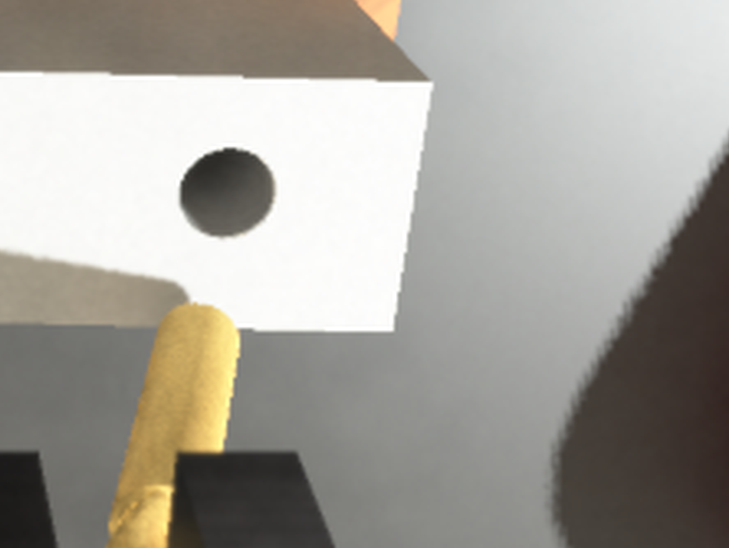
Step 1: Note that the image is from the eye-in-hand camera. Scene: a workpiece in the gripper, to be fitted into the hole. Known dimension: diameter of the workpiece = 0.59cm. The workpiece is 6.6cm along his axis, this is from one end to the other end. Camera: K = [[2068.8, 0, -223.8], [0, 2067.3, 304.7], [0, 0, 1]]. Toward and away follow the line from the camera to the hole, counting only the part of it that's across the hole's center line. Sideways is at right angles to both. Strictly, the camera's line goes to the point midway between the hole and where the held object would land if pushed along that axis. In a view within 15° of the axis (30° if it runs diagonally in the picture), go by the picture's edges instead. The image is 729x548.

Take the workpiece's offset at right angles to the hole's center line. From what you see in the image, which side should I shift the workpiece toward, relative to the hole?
The right
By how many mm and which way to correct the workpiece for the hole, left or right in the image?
6 mm right
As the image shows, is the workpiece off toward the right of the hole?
No
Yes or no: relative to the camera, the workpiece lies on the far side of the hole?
Yes
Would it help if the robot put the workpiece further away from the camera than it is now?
No
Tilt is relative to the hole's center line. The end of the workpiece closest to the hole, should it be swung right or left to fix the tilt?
It should be swung left.
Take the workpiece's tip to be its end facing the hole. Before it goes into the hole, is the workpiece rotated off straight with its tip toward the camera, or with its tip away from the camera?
It's rotated with its tip away from the camera.
